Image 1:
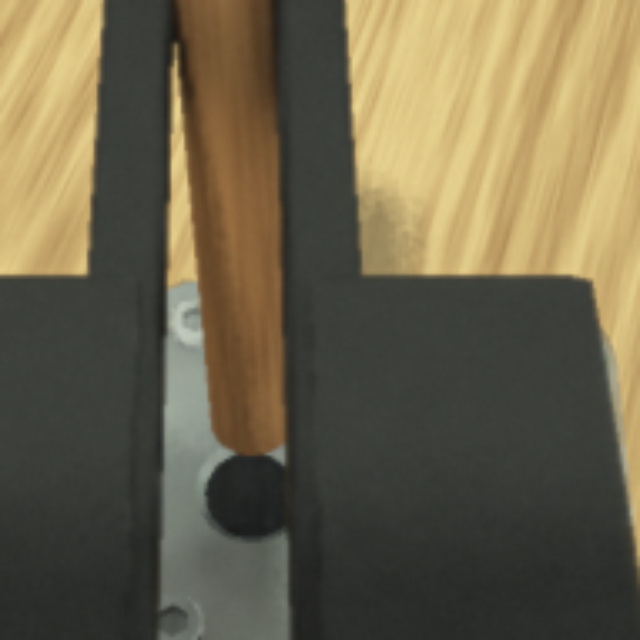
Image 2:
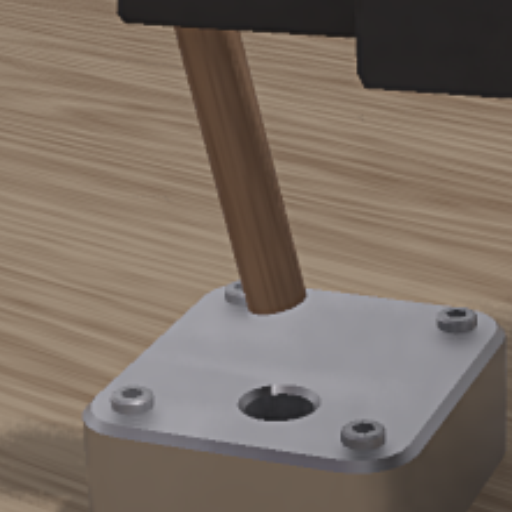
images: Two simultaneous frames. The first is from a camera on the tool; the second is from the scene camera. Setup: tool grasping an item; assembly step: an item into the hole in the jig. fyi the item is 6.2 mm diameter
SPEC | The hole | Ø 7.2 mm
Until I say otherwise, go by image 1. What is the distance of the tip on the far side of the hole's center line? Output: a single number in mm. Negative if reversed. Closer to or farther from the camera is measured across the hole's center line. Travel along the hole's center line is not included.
-0.3
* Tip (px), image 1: x=253, y=421
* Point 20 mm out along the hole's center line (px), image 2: x=271, y=220
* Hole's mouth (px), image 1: x=251, y=490
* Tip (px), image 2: x=277, y=301
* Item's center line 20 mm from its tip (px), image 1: x=238, y=222
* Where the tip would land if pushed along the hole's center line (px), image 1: x=251, y=493
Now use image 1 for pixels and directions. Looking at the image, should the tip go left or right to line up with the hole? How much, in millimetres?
0.0 mm
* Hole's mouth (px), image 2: x=279, y=402
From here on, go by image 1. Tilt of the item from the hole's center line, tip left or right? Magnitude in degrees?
4° right
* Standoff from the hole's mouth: 11.3 mm
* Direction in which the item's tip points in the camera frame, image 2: [0.24, 0.92, 0.32]
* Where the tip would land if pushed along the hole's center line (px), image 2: x=281, y=403
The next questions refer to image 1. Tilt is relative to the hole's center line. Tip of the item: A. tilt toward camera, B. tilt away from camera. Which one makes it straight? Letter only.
B
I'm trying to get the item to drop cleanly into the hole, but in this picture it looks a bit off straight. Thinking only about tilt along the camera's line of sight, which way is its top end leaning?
Away from the camera
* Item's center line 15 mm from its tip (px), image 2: x=241, y=164
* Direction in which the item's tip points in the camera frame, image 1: [0.06, 0.80, 0.60]
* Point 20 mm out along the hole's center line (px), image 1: x=254, y=355
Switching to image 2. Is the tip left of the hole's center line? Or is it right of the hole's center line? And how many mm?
0.2 mm right
